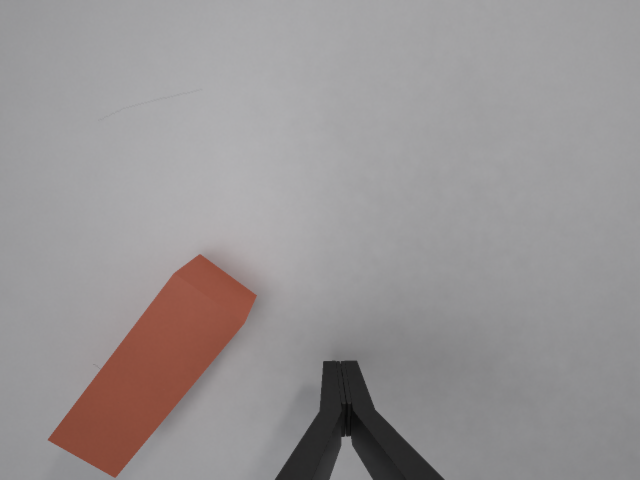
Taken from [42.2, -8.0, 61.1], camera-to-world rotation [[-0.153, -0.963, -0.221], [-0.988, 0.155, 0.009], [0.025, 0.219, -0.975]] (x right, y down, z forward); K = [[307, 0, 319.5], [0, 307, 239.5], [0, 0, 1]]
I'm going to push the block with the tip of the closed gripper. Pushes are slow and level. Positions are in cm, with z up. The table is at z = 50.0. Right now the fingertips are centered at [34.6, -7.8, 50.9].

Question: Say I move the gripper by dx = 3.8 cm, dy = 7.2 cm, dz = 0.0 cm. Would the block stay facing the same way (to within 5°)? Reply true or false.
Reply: false

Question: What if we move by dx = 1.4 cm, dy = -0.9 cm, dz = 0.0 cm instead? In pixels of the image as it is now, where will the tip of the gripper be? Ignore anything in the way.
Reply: [359, 337]

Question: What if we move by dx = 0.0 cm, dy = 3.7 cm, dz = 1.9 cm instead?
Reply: [229, 432]
